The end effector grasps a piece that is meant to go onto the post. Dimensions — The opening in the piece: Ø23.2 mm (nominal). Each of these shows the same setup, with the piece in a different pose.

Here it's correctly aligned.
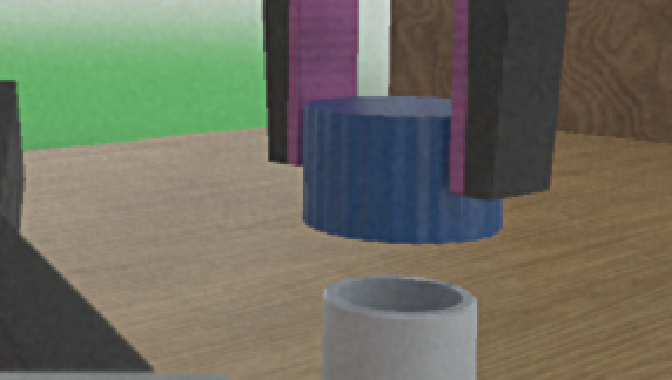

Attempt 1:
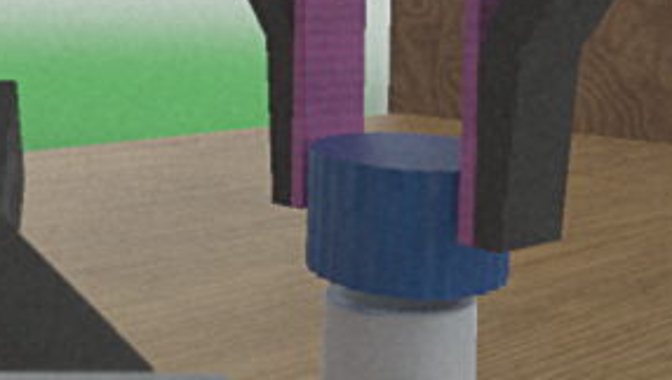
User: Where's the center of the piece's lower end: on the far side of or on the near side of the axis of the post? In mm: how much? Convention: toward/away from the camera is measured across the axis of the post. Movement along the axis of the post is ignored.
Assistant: 3.5 mm to the near side
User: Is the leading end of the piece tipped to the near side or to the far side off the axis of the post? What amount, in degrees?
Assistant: 2° to the far side
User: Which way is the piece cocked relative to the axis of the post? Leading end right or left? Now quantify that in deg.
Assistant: 2° left
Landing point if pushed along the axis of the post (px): [404, 300]

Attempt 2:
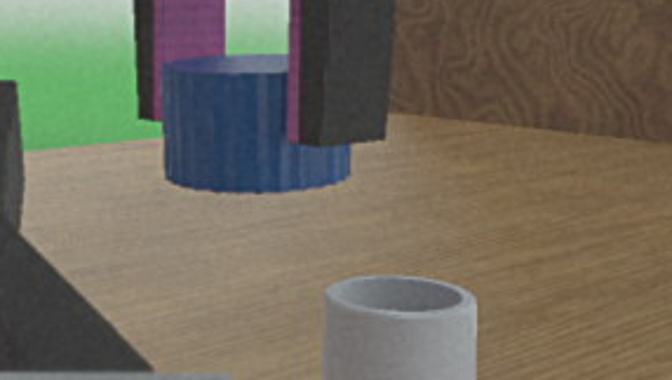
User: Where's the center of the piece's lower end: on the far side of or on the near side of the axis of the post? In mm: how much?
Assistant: 6.6 mm to the far side
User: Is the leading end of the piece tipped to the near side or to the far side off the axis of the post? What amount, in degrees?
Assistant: 2° to the far side
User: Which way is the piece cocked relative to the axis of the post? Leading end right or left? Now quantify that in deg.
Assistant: 2° right
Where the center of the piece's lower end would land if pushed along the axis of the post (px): [256, 277]

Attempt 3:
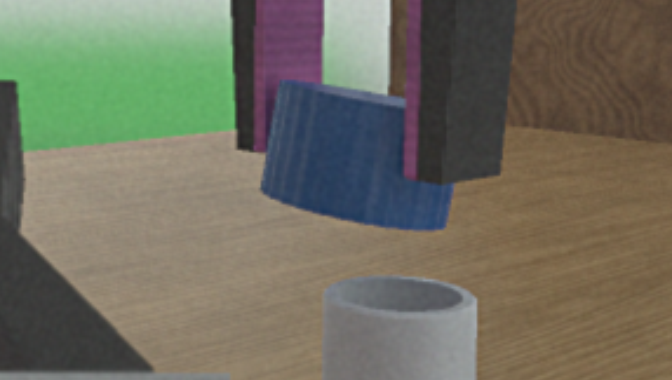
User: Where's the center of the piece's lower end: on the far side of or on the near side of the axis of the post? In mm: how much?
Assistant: 6.8 mm to the far side
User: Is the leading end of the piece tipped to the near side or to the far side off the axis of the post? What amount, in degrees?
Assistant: 3° to the near side
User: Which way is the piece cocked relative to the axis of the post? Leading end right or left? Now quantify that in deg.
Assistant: 9° left
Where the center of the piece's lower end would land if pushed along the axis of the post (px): [350, 279]

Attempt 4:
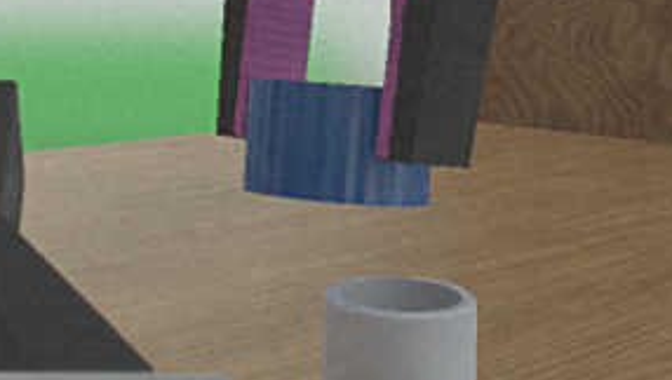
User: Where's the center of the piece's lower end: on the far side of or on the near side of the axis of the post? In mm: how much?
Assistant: 9.4 mm to the far side
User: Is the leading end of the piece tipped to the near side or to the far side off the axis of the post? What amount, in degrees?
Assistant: 7° to the near side
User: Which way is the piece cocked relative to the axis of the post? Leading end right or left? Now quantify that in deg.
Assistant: 3° left
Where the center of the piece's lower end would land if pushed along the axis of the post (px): [333, 274]

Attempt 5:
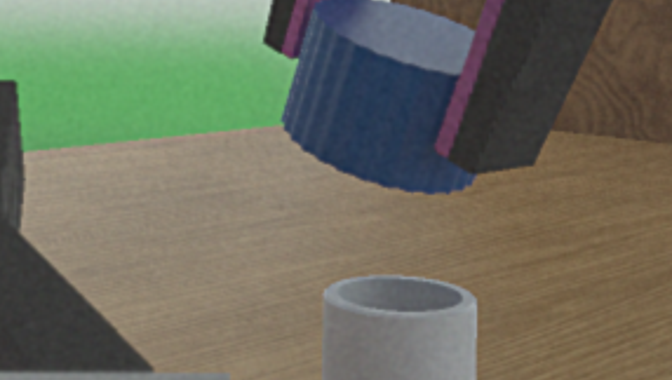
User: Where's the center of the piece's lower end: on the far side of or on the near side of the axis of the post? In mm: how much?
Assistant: 2.8 mm to the near side
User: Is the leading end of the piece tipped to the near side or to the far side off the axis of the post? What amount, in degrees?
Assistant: 14° to the far side
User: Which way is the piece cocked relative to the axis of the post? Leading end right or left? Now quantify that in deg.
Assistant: 16° left
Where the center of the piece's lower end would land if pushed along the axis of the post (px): [374, 298]

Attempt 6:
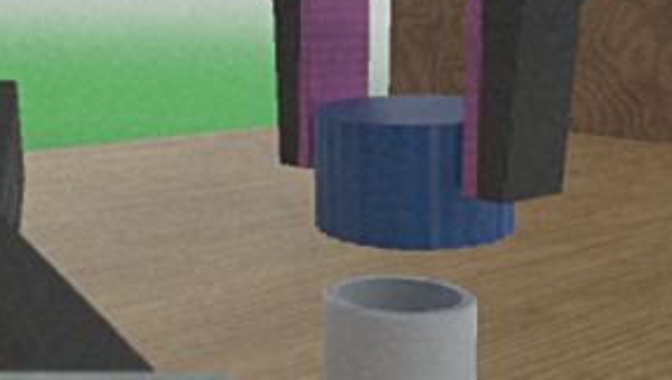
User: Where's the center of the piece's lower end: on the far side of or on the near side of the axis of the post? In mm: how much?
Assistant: 1.0 mm to the far side
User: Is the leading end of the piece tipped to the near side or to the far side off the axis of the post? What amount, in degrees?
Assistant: 3° to the far side
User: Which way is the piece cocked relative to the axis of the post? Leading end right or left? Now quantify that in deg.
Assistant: 2° right
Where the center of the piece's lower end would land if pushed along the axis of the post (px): [411, 292]

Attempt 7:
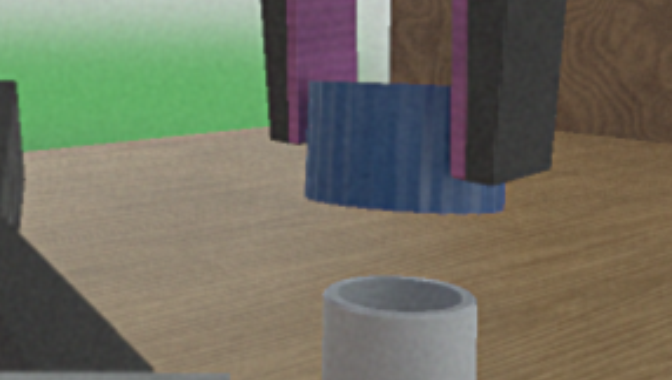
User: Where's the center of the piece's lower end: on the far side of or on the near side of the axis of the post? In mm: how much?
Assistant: 0.2 mm to the far side
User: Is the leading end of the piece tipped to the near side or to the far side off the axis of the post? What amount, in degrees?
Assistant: 6° to the near side
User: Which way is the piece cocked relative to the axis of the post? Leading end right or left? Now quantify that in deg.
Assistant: 1° left
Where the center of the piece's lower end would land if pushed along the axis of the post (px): [400, 293]
